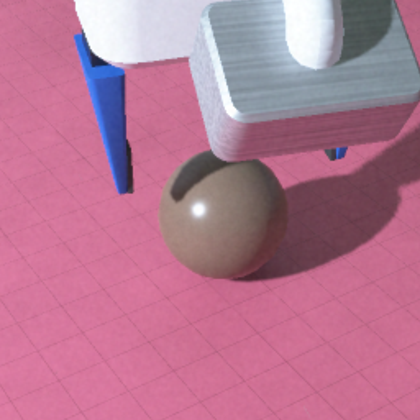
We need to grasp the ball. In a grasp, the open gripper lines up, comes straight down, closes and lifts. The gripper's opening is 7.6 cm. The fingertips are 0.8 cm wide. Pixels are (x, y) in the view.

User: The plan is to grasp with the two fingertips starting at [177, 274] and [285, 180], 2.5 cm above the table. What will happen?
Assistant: It's held firmly, and lifts cleanly.
